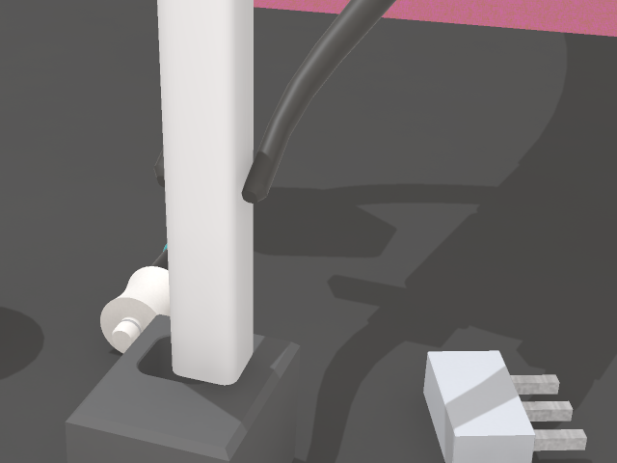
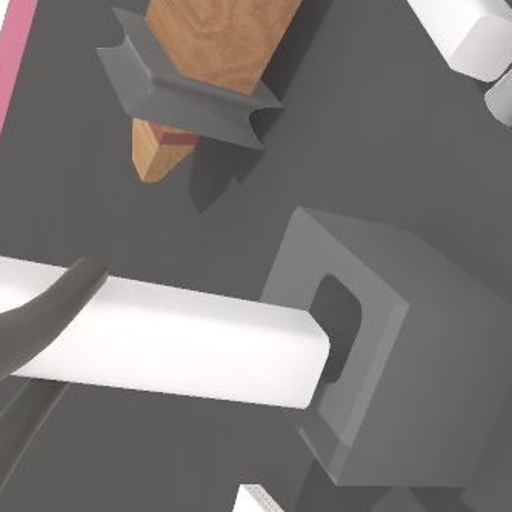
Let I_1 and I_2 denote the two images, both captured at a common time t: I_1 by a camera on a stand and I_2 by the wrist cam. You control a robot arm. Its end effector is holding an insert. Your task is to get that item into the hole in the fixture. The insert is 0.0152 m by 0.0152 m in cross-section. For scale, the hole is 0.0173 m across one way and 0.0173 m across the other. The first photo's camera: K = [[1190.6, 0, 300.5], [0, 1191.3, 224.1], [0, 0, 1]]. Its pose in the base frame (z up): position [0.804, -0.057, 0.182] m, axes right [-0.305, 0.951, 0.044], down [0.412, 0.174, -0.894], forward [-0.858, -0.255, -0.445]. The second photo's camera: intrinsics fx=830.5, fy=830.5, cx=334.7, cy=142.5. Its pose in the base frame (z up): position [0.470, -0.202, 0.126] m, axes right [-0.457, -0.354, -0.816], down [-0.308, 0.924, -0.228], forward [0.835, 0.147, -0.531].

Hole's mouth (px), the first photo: (183, 358)
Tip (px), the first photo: (213, 360)
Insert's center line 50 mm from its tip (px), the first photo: (209, 161)
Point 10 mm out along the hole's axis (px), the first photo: (183, 320)
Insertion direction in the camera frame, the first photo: [-0.04, 0.89, 0.45]
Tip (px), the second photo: (304, 358)
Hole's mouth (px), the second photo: (328, 327)
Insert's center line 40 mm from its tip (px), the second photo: (102, 328)
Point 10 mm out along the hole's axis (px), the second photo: (284, 321)
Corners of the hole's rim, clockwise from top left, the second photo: (324, 267), (366, 308), (332, 391), (294, 344)
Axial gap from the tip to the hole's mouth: 0.19 cm
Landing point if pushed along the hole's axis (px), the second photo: (312, 359)
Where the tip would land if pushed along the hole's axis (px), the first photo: (212, 367)
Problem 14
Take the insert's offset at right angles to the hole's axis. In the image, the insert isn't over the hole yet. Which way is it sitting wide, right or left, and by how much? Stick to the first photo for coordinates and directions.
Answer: Right, 6.6 mm
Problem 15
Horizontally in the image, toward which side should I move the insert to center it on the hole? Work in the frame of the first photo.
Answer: The left.
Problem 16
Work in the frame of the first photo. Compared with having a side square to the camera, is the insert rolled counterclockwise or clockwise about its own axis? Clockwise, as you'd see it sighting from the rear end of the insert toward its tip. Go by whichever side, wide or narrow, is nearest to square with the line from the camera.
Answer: Clockwise
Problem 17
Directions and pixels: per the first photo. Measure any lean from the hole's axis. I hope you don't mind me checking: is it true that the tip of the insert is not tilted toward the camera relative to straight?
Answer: Yes
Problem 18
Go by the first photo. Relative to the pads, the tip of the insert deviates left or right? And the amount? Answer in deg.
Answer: 0 degrees
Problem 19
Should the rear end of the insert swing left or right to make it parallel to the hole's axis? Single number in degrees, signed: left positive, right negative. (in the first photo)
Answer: -2
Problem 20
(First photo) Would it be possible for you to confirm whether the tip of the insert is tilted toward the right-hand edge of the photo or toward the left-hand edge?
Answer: It is tilted toward the right-hand edge.
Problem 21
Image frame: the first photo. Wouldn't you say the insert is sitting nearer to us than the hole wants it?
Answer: Yes
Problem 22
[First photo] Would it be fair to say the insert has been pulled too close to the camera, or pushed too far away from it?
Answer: pulled
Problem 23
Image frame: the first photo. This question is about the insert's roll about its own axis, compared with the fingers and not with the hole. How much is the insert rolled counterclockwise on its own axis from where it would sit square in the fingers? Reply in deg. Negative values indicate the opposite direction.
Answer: 1
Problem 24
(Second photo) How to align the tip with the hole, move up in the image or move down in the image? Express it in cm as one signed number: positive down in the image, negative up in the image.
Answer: -0.64
